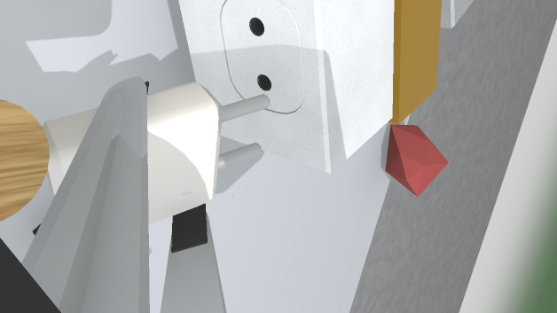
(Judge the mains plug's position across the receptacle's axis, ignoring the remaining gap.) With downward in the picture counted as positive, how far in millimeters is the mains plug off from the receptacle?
+18 mm
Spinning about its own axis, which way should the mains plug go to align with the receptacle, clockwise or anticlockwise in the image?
It should go anticlockwise.
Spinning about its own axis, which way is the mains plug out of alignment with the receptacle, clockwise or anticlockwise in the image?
It's out clockwise.
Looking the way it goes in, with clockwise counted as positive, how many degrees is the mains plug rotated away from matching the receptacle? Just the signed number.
+16
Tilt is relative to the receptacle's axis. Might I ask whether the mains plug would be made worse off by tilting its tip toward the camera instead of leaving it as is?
Yes
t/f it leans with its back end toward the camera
false
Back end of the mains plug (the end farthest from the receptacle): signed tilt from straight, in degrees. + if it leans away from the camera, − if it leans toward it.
10°
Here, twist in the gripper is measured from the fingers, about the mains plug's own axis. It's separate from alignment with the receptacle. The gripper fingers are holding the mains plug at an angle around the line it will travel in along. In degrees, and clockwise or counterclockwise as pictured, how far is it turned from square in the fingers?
19 degrees, clockwise
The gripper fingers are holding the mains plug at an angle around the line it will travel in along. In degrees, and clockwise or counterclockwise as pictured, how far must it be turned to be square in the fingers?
19 degrees, counterclockwise
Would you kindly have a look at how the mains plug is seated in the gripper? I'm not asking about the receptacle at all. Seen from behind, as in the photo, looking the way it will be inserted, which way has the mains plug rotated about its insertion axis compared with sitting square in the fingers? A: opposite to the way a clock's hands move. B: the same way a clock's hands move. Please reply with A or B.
B
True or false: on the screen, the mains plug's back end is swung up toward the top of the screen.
True
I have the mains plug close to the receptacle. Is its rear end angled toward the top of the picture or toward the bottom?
Top
